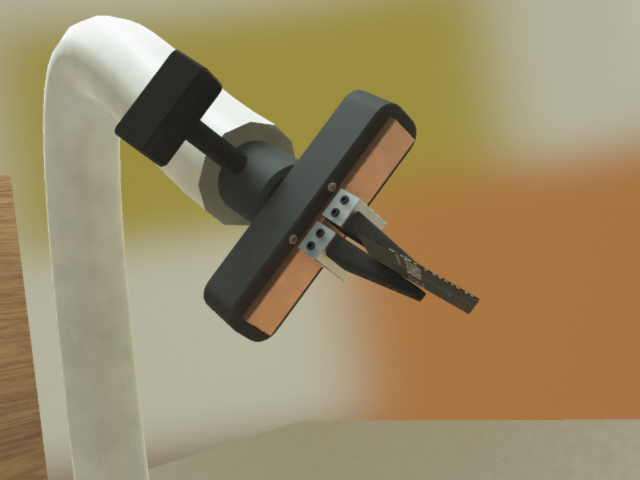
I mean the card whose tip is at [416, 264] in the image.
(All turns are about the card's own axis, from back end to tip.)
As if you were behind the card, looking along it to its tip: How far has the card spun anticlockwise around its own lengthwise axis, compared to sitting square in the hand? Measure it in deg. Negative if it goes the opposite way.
-6
